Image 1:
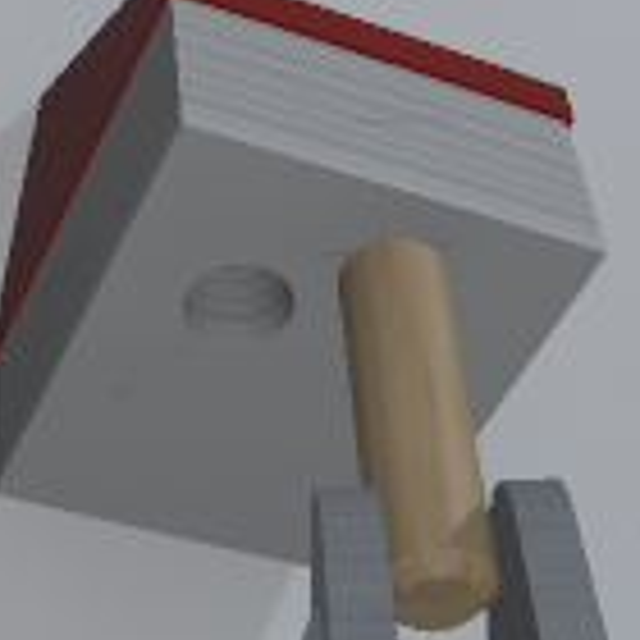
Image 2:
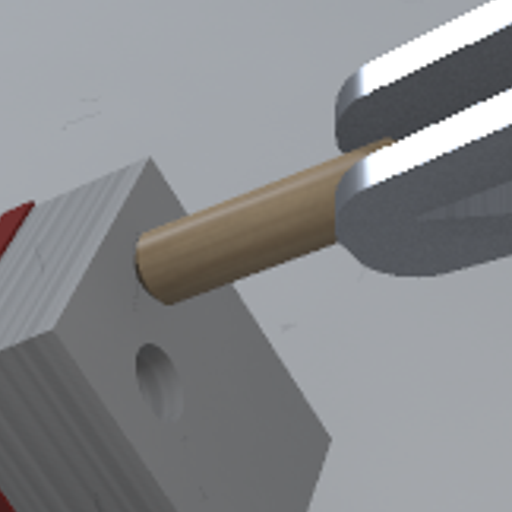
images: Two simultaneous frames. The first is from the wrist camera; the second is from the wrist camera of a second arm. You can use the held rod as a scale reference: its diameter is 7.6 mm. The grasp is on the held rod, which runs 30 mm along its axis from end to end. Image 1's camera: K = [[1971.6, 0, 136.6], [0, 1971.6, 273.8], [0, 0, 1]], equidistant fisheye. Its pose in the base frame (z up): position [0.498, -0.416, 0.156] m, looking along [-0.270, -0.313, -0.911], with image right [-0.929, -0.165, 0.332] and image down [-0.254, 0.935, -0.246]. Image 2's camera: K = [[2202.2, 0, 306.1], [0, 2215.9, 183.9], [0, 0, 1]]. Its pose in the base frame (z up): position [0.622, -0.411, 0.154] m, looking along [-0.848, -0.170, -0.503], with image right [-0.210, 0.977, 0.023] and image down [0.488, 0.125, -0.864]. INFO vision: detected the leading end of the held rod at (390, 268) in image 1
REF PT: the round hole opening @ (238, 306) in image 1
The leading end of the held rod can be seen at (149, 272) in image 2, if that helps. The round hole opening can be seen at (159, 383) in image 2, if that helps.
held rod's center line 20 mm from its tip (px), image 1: (421, 480)
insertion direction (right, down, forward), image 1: [-0.03, -0.67, 0.75]
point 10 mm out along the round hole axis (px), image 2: (245, 350)
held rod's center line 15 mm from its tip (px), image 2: (276, 223)
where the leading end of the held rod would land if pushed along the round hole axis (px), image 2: (140, 275)
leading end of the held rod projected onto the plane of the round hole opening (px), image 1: (388, 258)
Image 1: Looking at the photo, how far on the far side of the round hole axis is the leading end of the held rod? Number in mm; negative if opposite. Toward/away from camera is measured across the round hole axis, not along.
-2.4
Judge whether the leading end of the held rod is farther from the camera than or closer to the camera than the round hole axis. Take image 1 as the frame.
closer
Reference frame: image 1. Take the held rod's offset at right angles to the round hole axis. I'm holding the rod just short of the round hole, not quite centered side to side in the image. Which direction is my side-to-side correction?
Leftward.
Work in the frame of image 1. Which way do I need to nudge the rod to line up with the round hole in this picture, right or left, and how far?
Left, 11.0 mm
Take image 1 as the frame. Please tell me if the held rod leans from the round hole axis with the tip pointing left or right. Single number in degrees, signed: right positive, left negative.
2
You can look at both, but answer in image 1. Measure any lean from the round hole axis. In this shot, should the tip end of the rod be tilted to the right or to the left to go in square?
It should be tilted to the left.
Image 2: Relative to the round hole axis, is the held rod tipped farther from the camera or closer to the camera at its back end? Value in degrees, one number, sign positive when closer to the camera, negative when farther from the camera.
1
